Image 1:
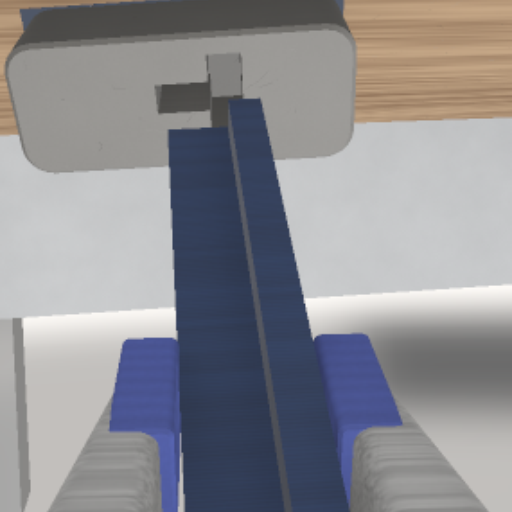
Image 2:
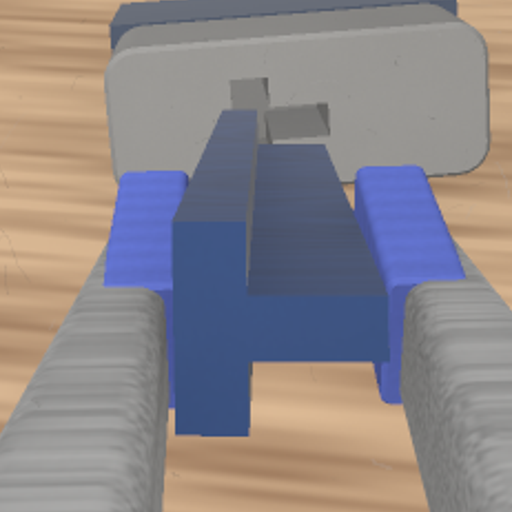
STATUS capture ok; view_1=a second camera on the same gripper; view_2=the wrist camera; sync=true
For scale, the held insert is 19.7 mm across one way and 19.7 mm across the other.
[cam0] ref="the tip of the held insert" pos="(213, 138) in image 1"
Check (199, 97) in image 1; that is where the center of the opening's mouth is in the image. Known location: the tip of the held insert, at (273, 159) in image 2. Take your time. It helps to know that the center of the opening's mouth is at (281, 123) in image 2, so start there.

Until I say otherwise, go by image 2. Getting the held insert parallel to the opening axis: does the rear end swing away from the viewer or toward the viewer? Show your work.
If it were straight, the held insert would be seen about 19° from end-on
It's seen about 9° from end-on
Its rear end leans 19 - 9 = 10° toward the viewer, so its leading end points away from the viewer
Answer: Away
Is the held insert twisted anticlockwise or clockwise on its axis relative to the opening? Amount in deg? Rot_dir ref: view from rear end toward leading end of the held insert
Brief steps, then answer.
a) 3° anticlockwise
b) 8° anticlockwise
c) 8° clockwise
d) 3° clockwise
Across its leading end, its midline runs from (223, 160) to (324, 159)
Matched to the opening, that would run from (223, 163) to (324, 156)
So it's rolled about 3° clockwise
Answer: d
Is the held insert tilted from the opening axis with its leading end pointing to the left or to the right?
Right
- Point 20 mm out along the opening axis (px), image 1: (198, 133)
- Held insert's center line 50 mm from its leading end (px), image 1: (235, 317)
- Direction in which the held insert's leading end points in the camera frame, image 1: [-0.07, -0.67, 0.74]
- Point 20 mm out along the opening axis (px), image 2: (290, 152)
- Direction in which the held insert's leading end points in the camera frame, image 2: [0.05, -0.01, 1.00]
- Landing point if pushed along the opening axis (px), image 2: (265, 125)
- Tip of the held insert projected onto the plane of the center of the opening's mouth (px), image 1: (213, 95)
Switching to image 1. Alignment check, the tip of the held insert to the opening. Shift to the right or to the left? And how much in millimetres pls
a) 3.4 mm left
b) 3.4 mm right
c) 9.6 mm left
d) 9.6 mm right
a
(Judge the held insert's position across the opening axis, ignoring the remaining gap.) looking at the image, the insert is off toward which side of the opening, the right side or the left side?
the right side
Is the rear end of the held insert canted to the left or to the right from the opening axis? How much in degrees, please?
Right, 4°
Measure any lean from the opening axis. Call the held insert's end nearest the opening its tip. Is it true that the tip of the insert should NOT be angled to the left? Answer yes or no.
yes
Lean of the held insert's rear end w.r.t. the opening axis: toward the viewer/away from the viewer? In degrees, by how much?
Away, 9°
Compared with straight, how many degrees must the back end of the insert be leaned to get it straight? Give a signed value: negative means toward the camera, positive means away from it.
-9°
